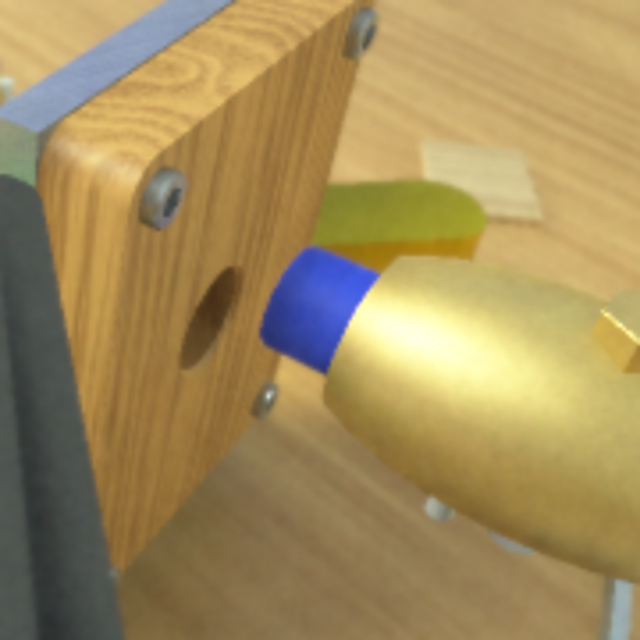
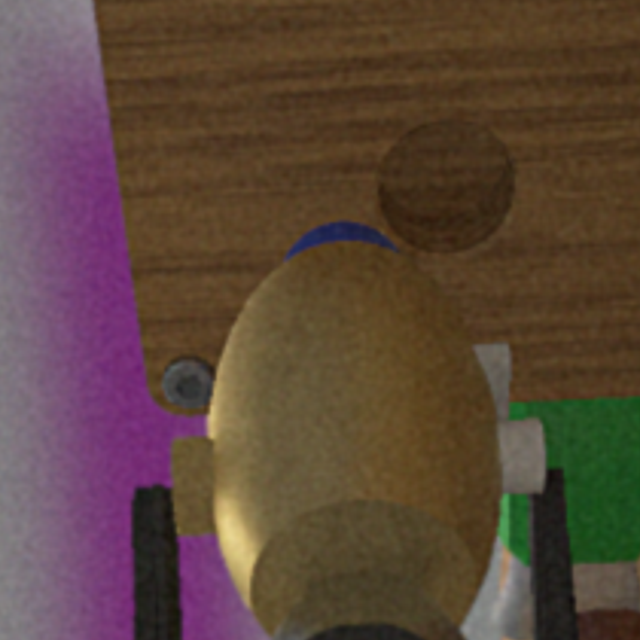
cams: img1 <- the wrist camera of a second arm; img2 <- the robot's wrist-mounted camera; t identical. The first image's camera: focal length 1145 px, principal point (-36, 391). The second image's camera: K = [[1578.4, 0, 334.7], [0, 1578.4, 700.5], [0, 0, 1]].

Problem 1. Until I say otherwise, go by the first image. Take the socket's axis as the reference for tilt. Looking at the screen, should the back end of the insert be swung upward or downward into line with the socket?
upward
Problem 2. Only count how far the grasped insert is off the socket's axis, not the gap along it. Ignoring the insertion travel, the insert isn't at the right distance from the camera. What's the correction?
Move it farther from the camera.
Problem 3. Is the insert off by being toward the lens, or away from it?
Toward the lens, 11 mm.
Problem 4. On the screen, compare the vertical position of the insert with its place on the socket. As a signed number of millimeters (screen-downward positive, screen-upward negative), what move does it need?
+7 mm
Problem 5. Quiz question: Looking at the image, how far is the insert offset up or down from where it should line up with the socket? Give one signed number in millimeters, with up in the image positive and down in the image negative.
+7 mm
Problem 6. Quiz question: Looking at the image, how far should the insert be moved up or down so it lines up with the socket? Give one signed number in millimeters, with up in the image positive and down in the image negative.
-7 mm
